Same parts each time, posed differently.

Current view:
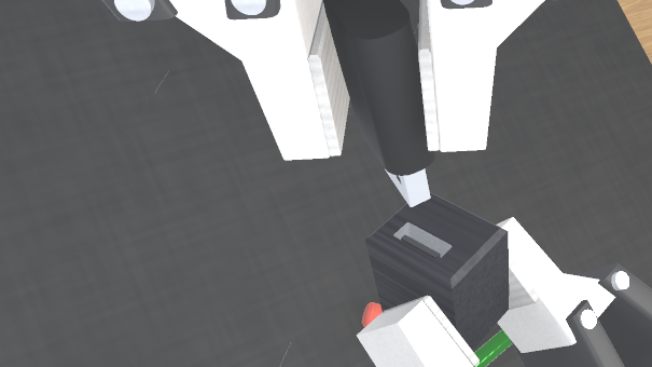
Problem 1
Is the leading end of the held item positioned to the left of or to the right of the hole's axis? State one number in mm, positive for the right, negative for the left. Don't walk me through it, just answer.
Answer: -1.3

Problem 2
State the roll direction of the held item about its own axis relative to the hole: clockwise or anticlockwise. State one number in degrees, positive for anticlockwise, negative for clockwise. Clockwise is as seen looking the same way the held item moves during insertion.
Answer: -24

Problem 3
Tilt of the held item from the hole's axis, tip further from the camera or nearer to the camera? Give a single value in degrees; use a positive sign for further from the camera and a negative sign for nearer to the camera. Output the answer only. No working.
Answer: 6

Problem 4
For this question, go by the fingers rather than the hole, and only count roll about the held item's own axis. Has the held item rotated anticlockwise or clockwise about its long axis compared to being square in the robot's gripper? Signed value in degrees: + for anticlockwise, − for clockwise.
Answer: 27

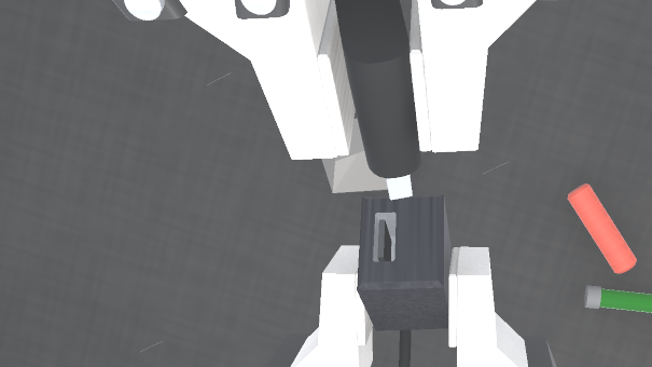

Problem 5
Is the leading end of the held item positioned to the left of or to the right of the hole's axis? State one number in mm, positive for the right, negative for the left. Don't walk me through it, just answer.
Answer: 6.0

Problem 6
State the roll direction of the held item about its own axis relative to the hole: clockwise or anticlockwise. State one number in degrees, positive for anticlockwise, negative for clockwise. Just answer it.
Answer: 11

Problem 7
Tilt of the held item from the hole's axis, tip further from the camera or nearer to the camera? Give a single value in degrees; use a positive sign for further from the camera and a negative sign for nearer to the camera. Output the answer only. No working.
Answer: -1

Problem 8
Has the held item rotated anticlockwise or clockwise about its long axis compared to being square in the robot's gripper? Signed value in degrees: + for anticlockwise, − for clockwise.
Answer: 10

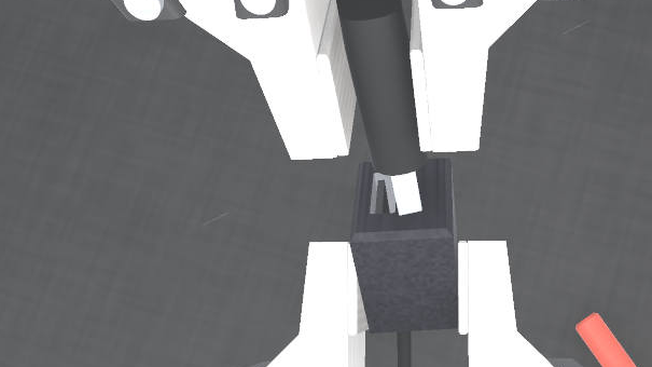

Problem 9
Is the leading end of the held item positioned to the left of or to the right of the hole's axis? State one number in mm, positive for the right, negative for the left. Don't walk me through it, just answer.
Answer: 4.2

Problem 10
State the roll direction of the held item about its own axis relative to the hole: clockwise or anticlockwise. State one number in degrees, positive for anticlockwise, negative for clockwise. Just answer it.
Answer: 10

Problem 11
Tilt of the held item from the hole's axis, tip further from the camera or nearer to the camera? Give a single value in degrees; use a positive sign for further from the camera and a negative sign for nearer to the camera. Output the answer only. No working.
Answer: 1

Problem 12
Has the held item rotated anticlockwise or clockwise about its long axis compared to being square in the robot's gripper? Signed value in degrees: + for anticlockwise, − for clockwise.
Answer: 10
